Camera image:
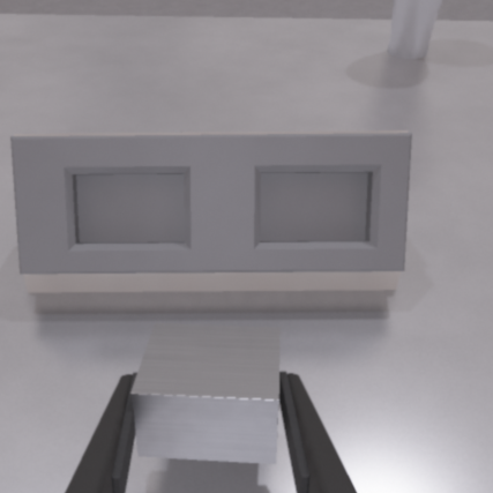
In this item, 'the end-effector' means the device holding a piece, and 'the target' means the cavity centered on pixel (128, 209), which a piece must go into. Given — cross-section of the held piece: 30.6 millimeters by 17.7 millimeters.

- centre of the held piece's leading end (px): [217, 355]
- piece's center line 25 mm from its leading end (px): [206, 420]
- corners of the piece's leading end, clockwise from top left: [154, 323], [280, 327], [278, 386], [159, 381]
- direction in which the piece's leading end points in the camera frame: [0.11, -0.53, 0.84]
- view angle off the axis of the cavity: 7 degrees

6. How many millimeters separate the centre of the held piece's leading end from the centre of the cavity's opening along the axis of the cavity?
Unclear from nearly end-on: probably 32 to 53 mm. A look from the side would help.
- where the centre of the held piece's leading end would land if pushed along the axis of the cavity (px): [215, 322]
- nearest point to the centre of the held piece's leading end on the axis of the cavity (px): [105, 211]

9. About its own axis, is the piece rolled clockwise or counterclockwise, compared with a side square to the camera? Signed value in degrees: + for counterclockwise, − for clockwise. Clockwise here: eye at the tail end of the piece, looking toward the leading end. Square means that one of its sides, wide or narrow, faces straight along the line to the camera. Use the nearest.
+9

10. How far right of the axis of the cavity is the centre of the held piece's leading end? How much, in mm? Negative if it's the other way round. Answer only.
+27

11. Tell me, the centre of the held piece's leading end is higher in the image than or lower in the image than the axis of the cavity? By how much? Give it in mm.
lower, 35 mm

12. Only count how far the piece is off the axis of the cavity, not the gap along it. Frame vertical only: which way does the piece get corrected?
Toward the top

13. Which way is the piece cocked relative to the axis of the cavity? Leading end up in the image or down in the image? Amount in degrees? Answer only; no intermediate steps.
up, 20 degrees

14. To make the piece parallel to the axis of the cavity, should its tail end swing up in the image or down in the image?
up

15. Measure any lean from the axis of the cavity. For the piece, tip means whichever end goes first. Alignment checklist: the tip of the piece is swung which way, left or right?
right
